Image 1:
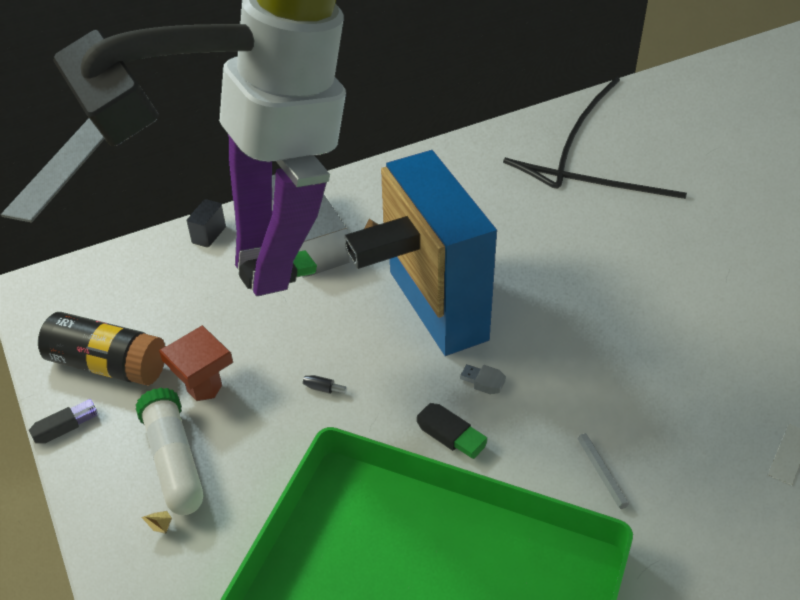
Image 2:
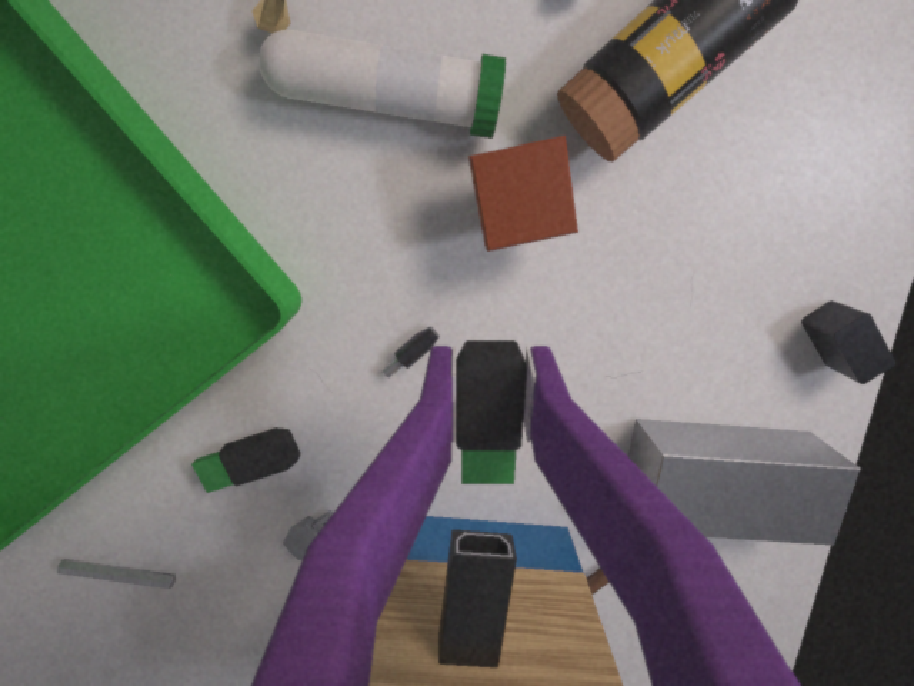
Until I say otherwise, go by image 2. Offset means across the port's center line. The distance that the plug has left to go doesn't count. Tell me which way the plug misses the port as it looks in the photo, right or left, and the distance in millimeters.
Left, 2.2 millimeters

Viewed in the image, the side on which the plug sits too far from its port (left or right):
Left

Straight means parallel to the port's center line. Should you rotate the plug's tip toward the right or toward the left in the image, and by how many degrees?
Toward the left, 4°

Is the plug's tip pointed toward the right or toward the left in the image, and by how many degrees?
Toward the right, 4°

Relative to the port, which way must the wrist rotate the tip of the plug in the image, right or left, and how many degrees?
Left, 4 degrees

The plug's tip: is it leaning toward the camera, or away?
away

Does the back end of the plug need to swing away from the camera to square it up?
Yes

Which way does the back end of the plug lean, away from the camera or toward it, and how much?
Toward the camera, 14 degrees.

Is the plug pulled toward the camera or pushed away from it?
pulled

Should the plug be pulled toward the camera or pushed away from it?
pushed

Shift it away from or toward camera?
Away
